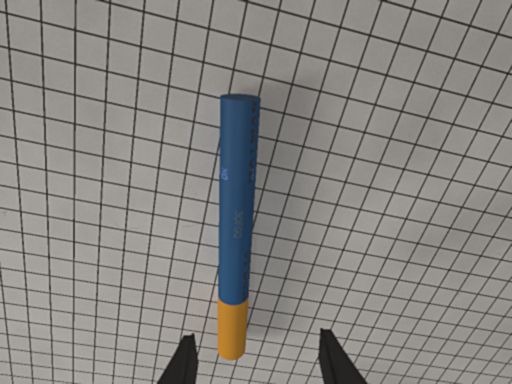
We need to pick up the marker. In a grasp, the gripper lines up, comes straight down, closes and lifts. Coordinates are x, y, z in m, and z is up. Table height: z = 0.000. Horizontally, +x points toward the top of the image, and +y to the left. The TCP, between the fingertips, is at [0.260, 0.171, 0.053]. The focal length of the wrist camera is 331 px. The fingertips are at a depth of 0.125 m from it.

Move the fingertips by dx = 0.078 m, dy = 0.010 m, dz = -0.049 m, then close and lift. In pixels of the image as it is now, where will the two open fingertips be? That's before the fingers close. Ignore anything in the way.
[174, 110] and [286, 106]

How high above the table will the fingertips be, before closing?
0.004 m

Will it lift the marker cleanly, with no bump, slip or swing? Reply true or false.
true
